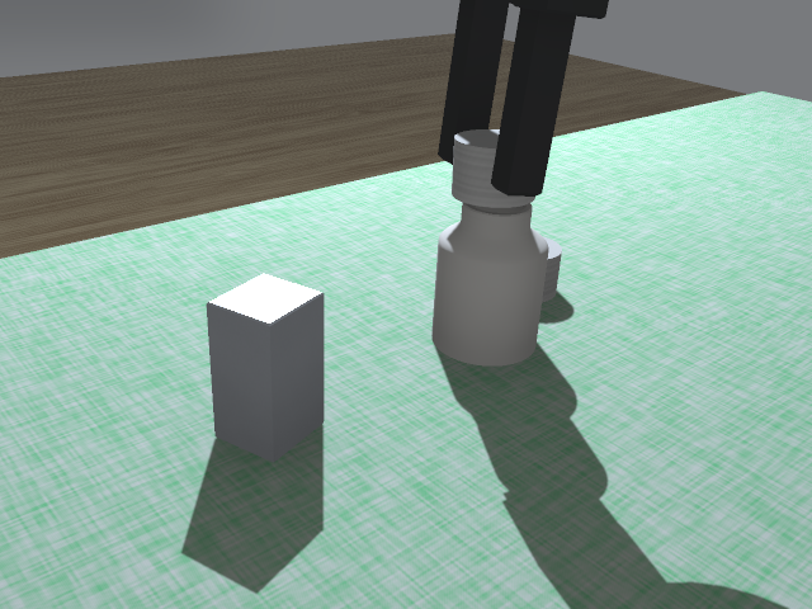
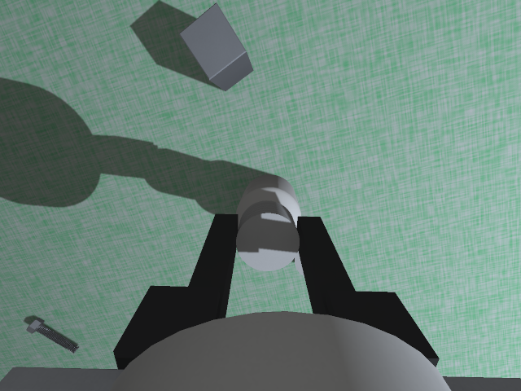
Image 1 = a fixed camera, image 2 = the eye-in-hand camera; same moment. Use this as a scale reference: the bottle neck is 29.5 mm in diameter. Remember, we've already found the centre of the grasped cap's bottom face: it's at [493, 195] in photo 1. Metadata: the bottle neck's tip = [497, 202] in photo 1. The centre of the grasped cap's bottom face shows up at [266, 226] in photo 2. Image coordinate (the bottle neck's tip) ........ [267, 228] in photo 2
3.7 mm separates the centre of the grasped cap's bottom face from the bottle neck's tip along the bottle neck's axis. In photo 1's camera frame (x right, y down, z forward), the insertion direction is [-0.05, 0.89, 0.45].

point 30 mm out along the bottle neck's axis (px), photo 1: [504, 132]
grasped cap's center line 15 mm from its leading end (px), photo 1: [495, 160]
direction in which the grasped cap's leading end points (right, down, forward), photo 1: [-0.03, 0.91, 0.41]
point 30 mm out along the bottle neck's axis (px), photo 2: [266, 249]
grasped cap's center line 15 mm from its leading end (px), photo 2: [267, 236]
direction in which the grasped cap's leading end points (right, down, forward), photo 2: [0.00, -0.28, 0.96]
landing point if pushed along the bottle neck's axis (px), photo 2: [266, 224]
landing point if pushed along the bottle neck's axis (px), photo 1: [492, 204]

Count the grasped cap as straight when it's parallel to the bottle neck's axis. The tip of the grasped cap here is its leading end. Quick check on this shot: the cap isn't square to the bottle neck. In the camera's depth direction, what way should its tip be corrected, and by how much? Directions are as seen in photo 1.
Away from the camera, 2.5°

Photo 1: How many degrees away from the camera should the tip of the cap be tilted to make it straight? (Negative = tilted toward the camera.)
2.5°

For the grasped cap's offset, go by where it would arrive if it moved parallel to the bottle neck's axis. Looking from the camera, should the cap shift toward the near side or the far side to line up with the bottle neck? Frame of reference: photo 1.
Far side

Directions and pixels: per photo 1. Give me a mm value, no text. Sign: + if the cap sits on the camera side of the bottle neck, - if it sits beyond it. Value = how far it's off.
2

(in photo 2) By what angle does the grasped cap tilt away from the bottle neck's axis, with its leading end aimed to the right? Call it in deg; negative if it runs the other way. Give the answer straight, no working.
-2.9

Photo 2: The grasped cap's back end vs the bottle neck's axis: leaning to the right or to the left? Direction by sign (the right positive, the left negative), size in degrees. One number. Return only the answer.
2.9
